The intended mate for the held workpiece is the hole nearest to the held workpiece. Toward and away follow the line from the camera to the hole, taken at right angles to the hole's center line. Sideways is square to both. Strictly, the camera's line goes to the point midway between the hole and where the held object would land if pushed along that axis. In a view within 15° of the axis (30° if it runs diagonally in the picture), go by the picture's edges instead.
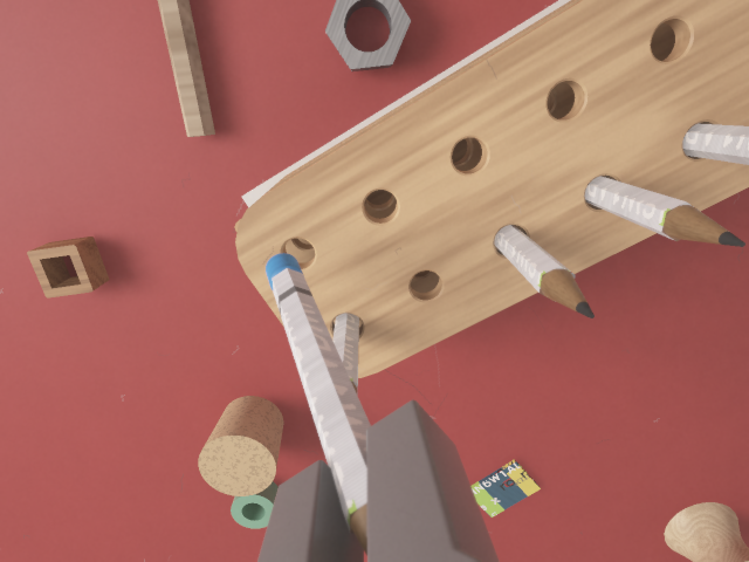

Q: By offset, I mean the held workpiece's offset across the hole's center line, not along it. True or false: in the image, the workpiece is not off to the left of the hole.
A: False
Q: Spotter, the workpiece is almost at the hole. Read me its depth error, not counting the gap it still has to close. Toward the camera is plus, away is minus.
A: +1 mm
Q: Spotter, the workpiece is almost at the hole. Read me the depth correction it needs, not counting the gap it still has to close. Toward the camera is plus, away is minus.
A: -1 mm
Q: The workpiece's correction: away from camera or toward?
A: Away from the camera.
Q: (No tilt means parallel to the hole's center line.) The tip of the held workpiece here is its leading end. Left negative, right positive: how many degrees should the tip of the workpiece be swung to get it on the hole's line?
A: 21.7°
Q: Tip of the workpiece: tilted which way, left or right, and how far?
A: 21.7° to the left
